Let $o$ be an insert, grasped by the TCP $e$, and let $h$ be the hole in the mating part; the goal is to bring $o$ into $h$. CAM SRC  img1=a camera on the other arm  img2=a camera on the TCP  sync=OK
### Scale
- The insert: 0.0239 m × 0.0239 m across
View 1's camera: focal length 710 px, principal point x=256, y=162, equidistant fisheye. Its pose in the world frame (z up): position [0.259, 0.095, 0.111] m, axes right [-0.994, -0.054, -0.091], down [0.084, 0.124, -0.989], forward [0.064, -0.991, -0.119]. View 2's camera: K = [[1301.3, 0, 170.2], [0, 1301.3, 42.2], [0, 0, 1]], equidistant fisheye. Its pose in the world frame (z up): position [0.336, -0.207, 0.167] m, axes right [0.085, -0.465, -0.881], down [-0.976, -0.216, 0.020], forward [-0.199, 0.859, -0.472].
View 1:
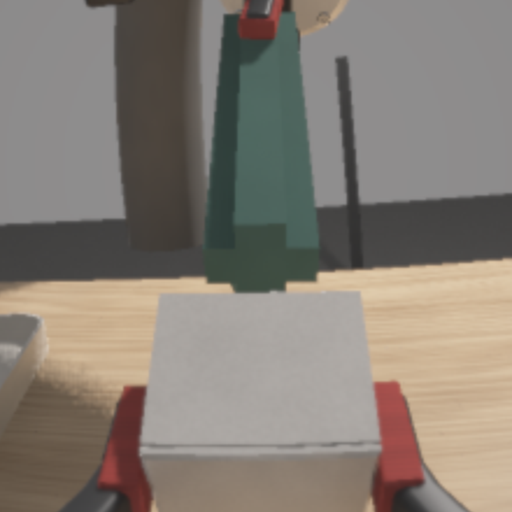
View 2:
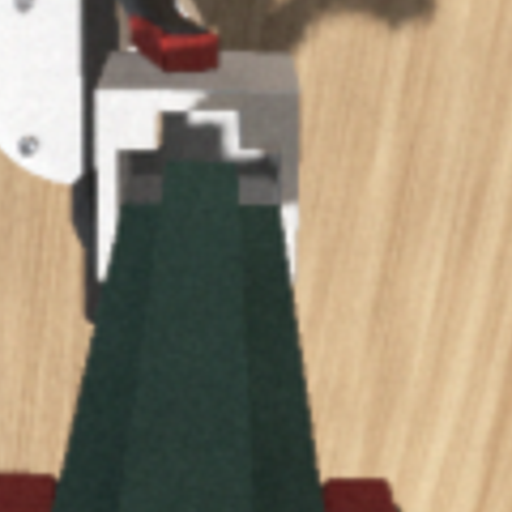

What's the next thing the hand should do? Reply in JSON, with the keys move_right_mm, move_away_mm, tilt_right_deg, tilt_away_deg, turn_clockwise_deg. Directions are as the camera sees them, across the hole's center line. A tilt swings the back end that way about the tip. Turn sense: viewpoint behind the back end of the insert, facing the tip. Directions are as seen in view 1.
{"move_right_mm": -0.1, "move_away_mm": -0.8, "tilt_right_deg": 0, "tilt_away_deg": 0, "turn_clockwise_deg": 0}

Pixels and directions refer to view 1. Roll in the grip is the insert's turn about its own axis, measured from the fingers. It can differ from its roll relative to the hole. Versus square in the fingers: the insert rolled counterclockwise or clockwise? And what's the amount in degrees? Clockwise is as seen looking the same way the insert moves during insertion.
0 deg
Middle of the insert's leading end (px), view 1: x=261, y=266
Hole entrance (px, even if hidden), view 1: x=261, y=352
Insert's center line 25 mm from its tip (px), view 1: x=261, y=191
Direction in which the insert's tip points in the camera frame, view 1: [0.00, 0.60, -0.80]
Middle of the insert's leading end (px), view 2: x=200, y=237
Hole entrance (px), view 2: x=197, y=189
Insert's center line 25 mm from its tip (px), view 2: x=198, y=301
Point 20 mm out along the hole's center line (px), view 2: x=196, y=228
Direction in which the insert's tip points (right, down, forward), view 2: [0.03, -0.20, 0.98]
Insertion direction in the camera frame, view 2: [0.03, -0.20, 0.98]
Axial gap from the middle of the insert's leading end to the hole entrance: 23.4 mm
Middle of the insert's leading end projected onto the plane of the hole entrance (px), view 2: x=202, y=189
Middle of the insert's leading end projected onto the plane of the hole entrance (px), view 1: x=262, y=355
